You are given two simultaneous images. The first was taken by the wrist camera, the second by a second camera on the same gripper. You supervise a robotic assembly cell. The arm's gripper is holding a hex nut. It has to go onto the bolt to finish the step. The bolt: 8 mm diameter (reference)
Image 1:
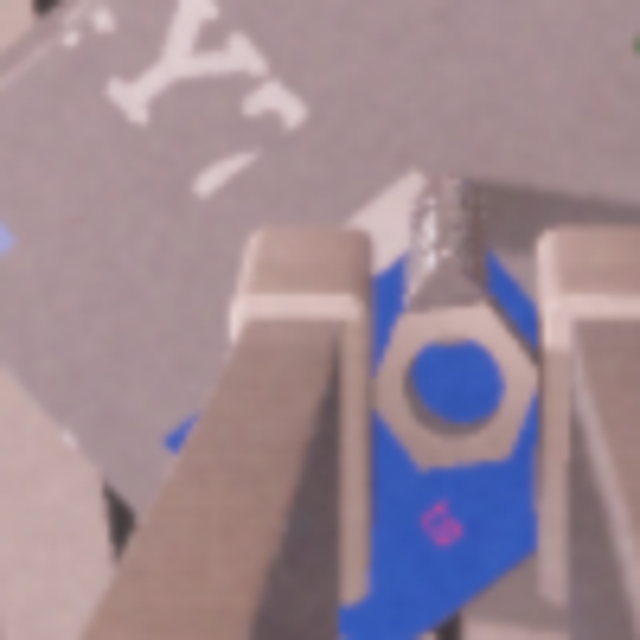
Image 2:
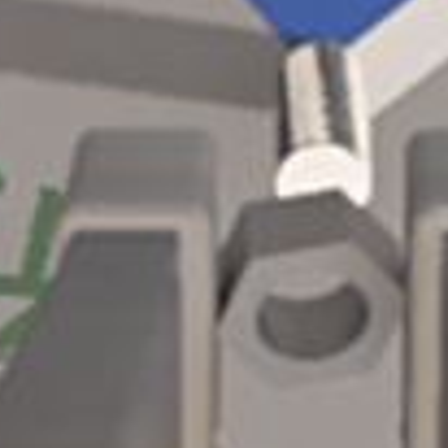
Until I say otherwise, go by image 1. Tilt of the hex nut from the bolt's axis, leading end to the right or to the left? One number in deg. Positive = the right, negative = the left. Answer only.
6.0

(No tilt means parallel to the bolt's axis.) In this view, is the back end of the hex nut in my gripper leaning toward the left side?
Yes

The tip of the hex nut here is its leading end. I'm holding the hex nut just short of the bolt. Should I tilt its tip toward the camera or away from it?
Toward the camera.

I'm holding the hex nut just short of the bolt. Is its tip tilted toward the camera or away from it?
Away from the camera.
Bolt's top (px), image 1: (447, 307)
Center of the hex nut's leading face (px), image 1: (462, 372)
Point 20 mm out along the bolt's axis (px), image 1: (445, 407)
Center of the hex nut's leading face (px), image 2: (303, 256)
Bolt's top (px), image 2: (321, 187)
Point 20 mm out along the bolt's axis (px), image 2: (322, 297)
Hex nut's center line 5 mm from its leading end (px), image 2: (310, 300)
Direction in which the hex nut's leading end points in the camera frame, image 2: [-0.11, -0.45, 0.89]
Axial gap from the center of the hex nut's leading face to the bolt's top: 13.2 mm
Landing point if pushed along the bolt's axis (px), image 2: (304, 186)
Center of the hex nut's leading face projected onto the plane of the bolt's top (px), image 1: (462, 308)

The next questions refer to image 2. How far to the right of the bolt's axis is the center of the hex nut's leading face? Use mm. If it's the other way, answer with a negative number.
-1.4
